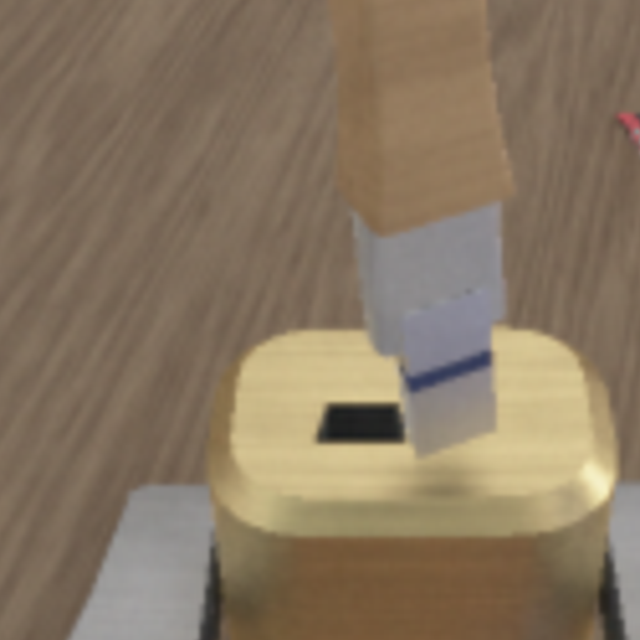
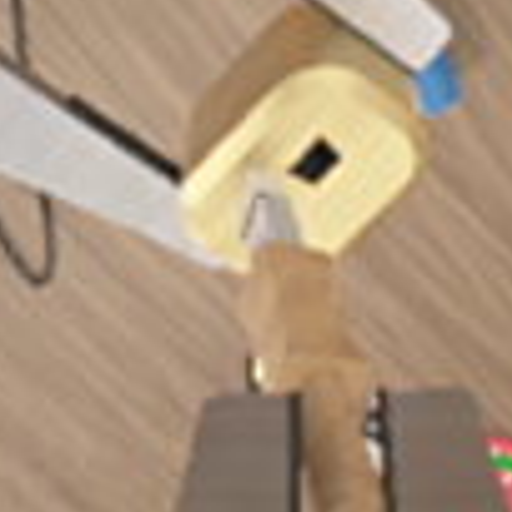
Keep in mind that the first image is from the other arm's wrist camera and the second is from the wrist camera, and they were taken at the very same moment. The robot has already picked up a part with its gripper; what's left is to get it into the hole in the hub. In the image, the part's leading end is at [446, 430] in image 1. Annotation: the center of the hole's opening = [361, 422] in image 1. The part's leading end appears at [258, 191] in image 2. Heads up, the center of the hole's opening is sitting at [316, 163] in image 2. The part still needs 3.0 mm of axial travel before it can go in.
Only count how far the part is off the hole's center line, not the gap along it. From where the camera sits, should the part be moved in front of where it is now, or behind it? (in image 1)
behind
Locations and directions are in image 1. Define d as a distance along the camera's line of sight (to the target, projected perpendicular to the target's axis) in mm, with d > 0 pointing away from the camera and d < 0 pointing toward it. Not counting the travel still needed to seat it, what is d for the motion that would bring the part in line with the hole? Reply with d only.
3.6
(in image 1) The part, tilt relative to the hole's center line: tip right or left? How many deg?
5° right
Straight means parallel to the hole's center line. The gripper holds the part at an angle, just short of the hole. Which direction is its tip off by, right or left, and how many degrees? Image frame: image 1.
Right, 5 degrees
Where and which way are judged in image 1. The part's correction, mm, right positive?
-5.7 mm
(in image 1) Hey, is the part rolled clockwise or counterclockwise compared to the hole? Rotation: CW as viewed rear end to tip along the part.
counterclockwise
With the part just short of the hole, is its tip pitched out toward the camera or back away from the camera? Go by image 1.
Out toward the camera
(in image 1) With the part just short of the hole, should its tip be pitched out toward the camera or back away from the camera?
Back away from the camera
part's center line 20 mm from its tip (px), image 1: [422, 177]
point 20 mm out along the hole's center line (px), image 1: [356, 194]
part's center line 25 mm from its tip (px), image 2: [292, 314]
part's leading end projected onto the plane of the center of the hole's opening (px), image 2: [257, 179]
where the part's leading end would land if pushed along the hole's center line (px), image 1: [445, 460]
